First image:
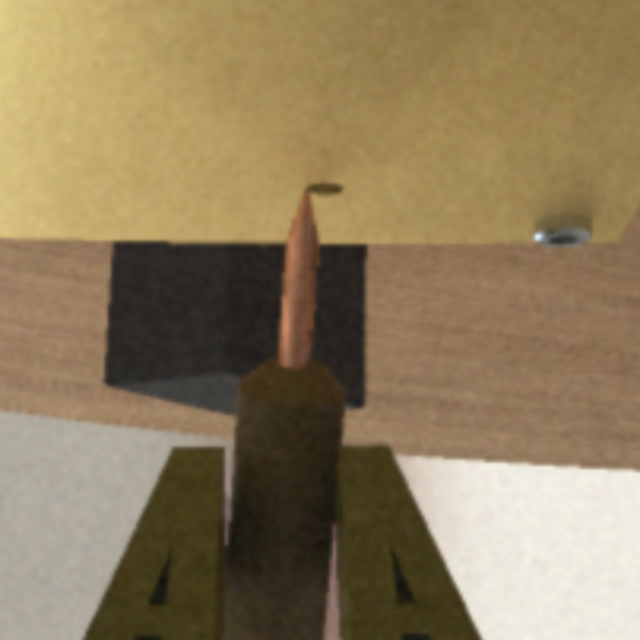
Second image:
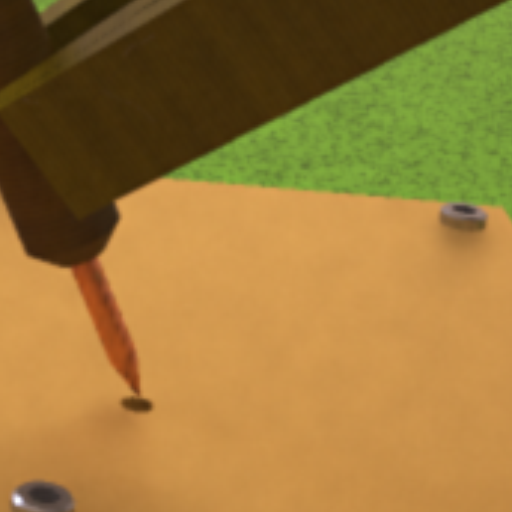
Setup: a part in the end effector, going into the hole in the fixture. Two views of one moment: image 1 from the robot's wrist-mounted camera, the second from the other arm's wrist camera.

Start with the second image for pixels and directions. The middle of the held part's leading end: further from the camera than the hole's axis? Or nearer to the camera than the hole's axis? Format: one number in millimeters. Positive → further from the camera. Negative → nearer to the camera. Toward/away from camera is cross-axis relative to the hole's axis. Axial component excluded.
1
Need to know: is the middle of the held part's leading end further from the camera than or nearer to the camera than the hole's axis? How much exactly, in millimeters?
1 mm further
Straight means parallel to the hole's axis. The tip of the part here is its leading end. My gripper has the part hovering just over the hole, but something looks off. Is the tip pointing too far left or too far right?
Too far right.
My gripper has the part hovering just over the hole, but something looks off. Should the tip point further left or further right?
Further left.
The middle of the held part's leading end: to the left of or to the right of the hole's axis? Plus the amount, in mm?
0 mm
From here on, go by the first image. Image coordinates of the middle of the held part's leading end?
[306, 190]
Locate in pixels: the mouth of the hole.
[325, 188]
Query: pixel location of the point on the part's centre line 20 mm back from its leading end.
[287, 444]
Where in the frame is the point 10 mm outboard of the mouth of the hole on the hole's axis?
[322, 319]
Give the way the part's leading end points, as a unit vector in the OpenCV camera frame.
[0.06, -1.00, -0.07]
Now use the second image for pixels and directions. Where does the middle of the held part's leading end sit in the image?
[138, 394]
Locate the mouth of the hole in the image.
[137, 404]
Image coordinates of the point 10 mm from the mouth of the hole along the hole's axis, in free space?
[154, 296]
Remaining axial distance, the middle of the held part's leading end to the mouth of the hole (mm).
0 mm
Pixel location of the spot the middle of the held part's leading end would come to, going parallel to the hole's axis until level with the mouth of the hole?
[138, 397]
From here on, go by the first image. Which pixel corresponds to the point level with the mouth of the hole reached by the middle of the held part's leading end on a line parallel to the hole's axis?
[306, 187]
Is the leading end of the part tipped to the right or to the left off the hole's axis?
Right
